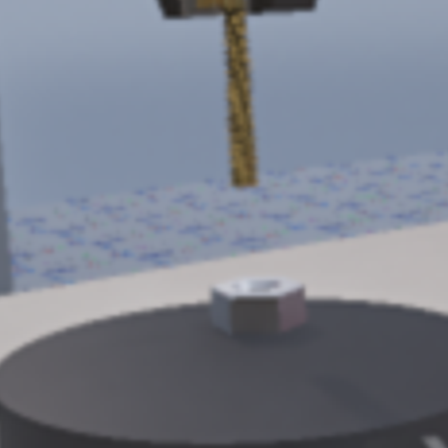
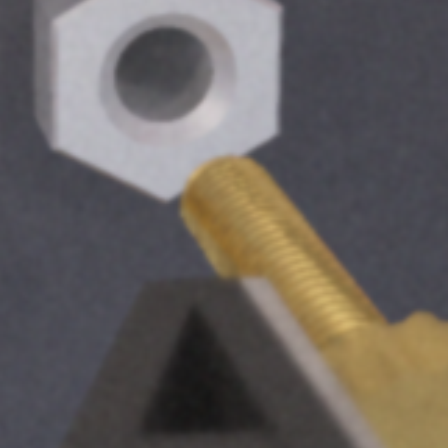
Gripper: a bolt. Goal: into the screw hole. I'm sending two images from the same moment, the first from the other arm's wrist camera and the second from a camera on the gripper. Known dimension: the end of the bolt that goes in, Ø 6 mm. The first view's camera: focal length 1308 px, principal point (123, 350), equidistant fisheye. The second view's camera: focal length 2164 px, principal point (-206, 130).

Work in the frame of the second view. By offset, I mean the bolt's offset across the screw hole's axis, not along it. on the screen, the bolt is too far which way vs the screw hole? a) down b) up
a

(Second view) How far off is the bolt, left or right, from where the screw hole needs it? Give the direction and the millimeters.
0.8 mm left

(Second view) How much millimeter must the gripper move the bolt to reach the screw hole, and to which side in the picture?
0.8 mm to the right

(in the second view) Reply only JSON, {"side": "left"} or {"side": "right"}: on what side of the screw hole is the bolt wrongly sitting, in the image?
{"side": "left"}
